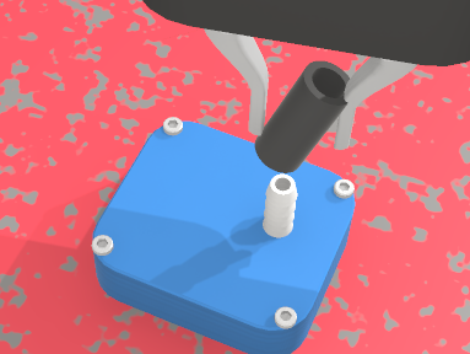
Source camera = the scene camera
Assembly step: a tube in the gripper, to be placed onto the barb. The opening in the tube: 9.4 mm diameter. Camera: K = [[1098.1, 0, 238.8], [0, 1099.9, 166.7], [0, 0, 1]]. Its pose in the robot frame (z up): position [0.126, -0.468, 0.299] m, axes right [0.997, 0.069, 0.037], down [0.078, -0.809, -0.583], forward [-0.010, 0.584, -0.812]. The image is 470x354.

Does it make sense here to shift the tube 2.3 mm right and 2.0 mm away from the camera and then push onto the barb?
No. Tilt the tube's rear end 20 degrees left and 3 degrees toward the camera, pivoting on its leading end. Then make that move, and push it straight on.
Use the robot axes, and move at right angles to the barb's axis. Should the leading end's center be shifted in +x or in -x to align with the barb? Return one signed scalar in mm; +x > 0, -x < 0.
2.4
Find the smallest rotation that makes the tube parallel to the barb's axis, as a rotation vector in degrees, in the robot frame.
[2, -21, 0]
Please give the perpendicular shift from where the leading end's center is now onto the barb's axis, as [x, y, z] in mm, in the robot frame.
[2.4, 1.9, 0.0]
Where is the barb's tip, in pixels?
[282, 184]
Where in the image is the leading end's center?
[278, 151]
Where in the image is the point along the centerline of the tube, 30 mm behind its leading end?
[328, 83]
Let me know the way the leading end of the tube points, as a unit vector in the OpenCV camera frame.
[-0.39, 0.55, 0.74]
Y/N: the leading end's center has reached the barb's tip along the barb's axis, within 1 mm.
No
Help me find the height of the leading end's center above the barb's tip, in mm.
17.4 mm
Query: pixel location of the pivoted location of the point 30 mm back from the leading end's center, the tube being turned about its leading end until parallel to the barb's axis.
[286, 78]
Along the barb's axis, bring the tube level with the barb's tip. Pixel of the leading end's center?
[273, 189]
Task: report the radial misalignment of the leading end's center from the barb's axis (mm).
3.1 mm
